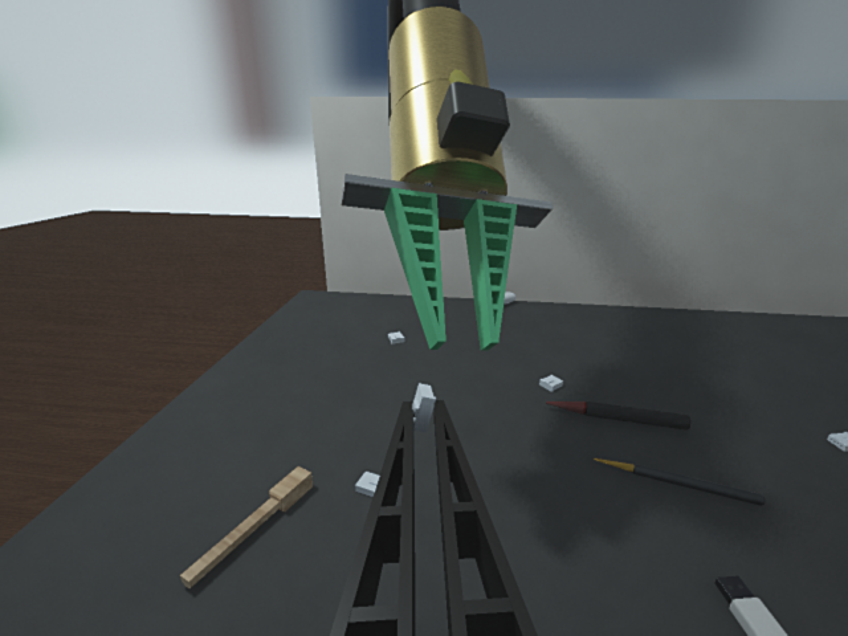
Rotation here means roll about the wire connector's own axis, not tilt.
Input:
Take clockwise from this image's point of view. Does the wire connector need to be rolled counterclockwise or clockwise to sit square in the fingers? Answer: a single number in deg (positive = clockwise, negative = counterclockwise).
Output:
-17
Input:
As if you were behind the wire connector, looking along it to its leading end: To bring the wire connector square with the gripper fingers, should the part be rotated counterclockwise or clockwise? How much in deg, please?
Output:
17° counterclockwise
